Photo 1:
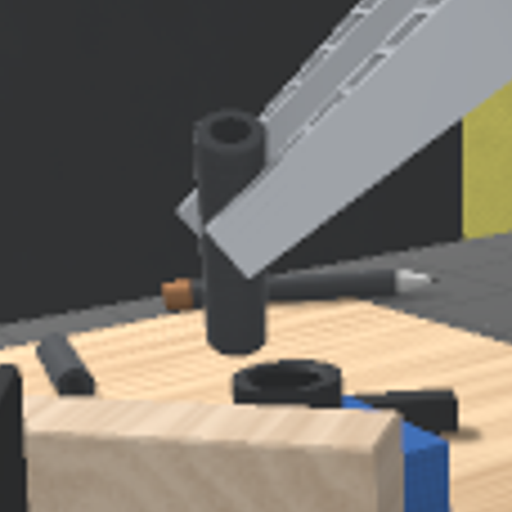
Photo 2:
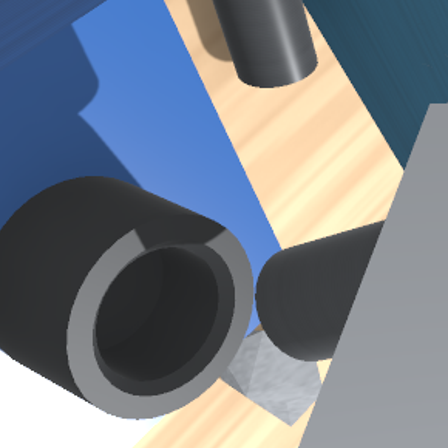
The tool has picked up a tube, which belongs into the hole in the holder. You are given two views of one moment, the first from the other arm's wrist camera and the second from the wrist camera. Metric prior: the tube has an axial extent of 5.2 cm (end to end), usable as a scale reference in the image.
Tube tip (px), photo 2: (306, 304)

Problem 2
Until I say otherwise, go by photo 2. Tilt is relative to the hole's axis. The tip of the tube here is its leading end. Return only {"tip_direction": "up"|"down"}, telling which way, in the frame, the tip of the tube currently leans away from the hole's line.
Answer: {"tip_direction": "down"}

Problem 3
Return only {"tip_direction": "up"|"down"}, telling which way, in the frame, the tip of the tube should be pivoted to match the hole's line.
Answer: {"tip_direction": "up"}
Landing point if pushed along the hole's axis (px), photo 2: (239, 273)

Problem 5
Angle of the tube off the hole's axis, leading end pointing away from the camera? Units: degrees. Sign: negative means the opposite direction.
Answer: 21

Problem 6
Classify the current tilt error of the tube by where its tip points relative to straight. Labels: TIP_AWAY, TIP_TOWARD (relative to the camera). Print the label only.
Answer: TIP_AWAY
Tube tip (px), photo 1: (237, 334)
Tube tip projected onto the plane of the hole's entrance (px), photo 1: (240, 382)

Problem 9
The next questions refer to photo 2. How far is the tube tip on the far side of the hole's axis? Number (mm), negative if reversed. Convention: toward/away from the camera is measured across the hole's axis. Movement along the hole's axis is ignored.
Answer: 6.2
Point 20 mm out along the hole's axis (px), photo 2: (300, 385)
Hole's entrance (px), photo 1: (286, 375)
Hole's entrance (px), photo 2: (168, 319)
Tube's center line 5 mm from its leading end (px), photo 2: (334, 297)
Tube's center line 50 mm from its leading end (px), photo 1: (230, 139)
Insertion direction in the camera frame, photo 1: [0.06, 0.94, 0.32]
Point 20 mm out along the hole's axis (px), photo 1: (280, 285)
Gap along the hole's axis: 10.7 mm
